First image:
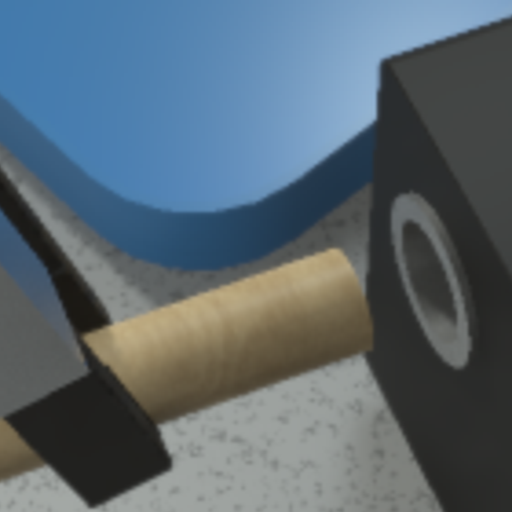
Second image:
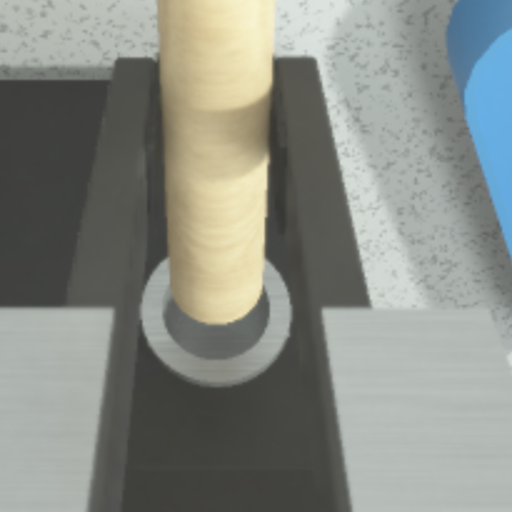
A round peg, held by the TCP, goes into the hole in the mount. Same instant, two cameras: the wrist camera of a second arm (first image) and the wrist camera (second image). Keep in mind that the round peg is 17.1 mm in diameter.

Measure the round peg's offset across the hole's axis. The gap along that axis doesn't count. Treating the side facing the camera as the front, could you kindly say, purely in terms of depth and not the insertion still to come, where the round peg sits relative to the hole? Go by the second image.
In front of it
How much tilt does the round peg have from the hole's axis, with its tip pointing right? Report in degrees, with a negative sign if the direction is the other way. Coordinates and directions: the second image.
0
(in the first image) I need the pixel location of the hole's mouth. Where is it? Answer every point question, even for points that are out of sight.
[429, 282]
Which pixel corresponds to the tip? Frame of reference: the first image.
[351, 299]
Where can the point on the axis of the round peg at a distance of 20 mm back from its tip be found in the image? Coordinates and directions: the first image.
[233, 341]
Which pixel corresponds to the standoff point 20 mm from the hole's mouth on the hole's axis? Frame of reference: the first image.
[313, 323]
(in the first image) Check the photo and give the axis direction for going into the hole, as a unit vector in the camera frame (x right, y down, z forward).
[0.93, -0.33, 0.16]
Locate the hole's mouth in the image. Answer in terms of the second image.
[215, 306]
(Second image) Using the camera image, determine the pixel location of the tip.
[215, 279]
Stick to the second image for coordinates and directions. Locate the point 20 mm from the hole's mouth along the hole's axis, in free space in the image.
[215, 243]
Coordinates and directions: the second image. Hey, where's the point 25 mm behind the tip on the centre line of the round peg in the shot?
[215, 191]
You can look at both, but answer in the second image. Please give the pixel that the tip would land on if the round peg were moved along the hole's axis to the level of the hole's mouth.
[216, 321]
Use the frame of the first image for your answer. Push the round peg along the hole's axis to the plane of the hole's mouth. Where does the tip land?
[430, 271]
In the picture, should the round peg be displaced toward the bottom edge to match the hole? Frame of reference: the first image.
Yes
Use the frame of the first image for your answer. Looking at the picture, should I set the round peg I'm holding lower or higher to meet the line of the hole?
lower
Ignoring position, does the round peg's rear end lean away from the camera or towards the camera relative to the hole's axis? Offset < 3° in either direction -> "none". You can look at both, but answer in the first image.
none
